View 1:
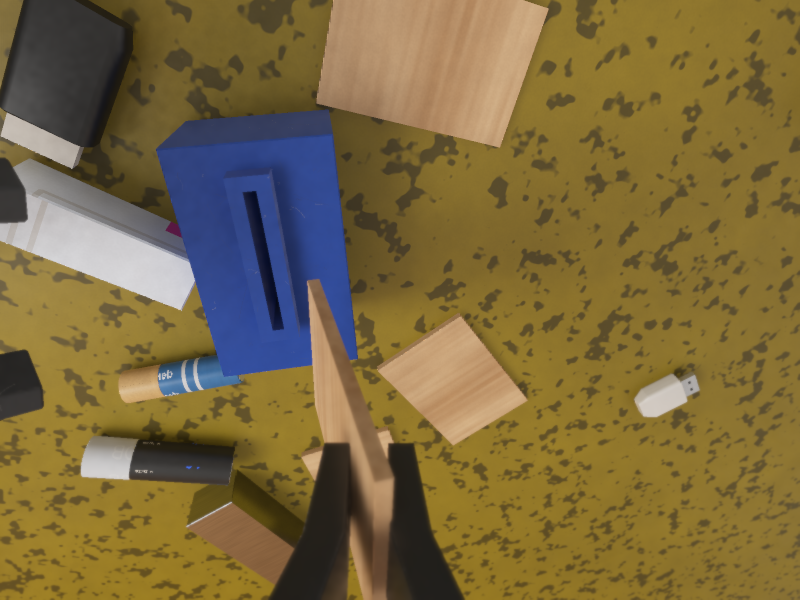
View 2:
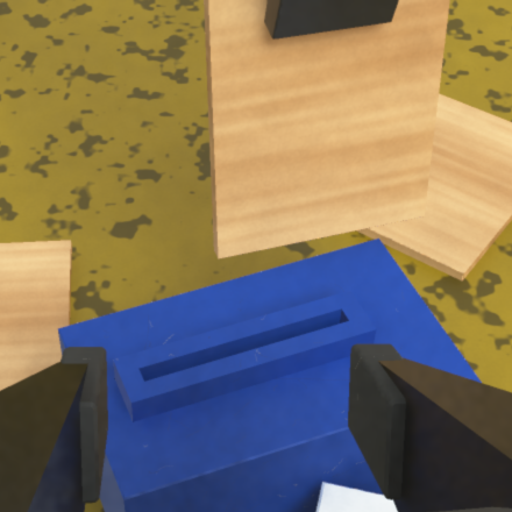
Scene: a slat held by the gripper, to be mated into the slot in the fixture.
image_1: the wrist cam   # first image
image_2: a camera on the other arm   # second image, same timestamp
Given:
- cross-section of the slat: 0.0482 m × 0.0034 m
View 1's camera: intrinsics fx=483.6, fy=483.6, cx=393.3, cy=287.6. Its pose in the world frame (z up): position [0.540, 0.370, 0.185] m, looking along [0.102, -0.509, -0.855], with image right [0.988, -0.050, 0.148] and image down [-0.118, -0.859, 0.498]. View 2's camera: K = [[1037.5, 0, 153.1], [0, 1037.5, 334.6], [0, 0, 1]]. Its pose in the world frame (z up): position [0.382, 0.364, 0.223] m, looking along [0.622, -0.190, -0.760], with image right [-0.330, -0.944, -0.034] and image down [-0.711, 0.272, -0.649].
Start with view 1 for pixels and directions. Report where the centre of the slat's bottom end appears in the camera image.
[316, 346]
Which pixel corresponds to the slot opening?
[265, 266]
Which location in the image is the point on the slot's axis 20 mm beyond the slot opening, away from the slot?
[259, 299]
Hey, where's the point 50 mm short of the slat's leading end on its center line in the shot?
[354, 473]
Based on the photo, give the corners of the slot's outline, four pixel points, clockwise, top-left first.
[242, 192], [256, 190], [284, 329], [272, 330]
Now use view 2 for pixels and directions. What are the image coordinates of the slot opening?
[245, 344]
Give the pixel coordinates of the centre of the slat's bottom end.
[320, 233]
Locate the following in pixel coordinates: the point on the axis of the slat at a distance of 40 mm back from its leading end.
[326, 67]
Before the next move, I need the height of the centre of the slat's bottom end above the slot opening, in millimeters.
14.2 mm
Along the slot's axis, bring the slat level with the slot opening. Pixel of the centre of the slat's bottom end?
[314, 277]
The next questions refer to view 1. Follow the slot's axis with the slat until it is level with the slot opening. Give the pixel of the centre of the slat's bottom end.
[316, 321]
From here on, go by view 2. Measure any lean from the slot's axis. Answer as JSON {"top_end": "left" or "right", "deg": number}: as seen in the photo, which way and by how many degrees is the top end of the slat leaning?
{"top_end": "left", "deg": 3}
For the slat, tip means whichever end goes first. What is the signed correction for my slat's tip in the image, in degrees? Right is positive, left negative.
-3°
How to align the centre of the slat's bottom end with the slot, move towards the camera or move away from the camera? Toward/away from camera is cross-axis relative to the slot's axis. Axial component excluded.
towards
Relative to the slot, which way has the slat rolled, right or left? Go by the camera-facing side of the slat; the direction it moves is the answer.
left
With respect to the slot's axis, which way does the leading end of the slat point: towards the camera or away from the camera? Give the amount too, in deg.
towards, 9°
